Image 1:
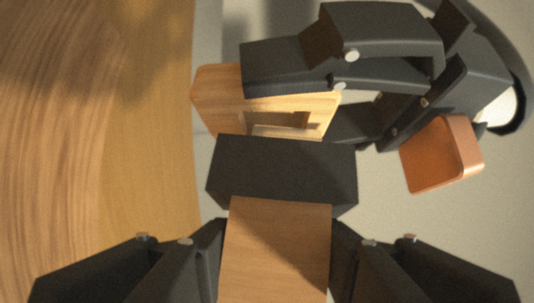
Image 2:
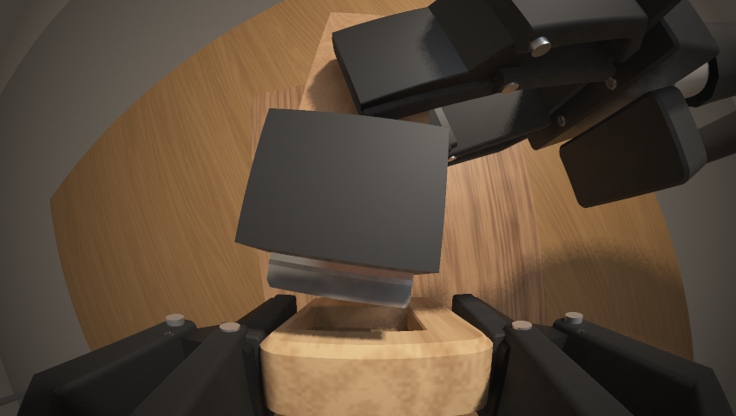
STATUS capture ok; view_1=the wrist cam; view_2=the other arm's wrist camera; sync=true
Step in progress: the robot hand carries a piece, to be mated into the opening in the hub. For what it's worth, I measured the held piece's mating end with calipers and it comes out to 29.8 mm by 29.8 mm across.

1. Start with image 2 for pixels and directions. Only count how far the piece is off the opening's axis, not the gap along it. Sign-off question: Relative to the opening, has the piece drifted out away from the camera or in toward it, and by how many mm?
In toward the camera, 5.6 mm
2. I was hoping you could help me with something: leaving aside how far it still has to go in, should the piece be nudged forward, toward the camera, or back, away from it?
back
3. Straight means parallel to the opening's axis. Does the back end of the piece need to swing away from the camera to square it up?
No
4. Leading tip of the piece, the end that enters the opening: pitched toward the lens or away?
Toward the lens
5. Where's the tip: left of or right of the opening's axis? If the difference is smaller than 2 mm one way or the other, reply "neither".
left
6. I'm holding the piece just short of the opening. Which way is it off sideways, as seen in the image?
Left.
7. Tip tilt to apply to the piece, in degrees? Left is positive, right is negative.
-8°
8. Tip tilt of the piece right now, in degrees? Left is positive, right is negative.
+8°
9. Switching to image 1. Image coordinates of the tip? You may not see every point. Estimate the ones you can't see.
[285, 143]
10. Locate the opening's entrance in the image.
[273, 127]
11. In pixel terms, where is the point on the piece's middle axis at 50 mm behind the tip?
[276, 249]
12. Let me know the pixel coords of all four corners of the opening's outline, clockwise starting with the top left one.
[238, 111], [310, 111], [301, 140], [246, 140]
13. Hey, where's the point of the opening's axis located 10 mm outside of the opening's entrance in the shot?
[273, 146]
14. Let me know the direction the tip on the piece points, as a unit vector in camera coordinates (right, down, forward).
[0.11, -0.88, 0.46]
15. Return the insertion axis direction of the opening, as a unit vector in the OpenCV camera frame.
[0.02, -0.94, 0.34]
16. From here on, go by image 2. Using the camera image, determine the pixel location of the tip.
[341, 295]
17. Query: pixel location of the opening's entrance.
[358, 316]
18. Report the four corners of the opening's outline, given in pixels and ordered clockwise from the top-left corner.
[288, 328], [313, 305], [407, 305], [425, 329]
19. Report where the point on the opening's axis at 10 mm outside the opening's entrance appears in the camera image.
[358, 280]
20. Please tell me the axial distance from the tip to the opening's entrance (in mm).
6.8 mm
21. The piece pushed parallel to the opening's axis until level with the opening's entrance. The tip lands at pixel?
[341, 321]
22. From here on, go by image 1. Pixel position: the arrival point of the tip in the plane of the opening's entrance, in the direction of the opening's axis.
[285, 131]
